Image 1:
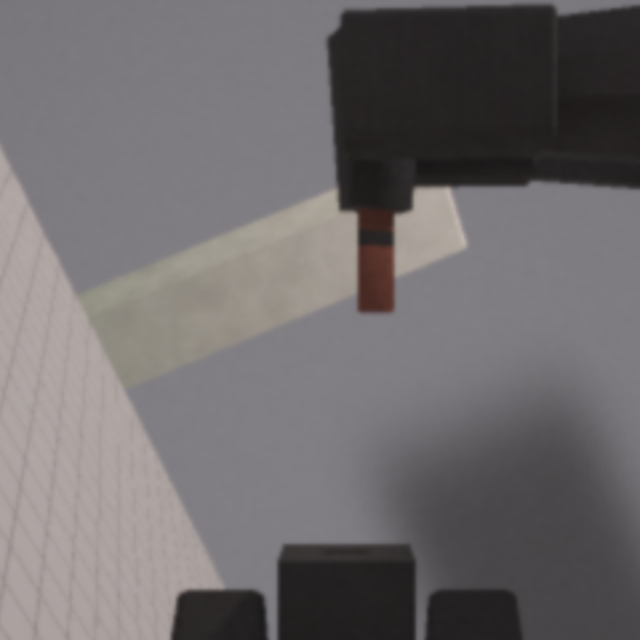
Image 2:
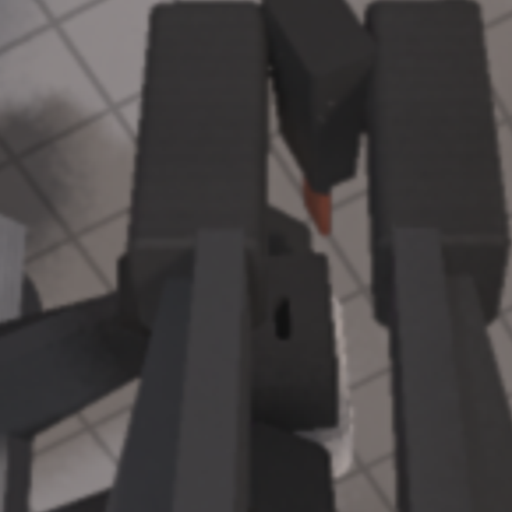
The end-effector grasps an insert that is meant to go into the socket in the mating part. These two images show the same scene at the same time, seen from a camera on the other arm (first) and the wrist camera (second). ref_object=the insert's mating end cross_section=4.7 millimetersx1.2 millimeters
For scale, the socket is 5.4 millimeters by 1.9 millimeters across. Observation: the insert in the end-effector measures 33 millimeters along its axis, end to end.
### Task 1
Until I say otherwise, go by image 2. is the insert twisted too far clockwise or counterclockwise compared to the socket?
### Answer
counterclockwise

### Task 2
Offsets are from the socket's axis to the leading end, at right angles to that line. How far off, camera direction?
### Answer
3.3 mm too close to the camera.

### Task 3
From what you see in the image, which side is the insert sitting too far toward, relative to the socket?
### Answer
The right

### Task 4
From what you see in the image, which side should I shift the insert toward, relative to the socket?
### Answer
The left

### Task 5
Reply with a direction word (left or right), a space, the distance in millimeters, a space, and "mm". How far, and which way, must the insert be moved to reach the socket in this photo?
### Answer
left 4.0 mm

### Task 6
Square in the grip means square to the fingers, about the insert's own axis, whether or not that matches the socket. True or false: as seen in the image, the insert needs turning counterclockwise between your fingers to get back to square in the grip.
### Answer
False

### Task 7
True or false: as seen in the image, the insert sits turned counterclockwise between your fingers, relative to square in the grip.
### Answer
True

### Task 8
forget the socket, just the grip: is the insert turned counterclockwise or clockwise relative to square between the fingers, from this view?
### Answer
counterclockwise
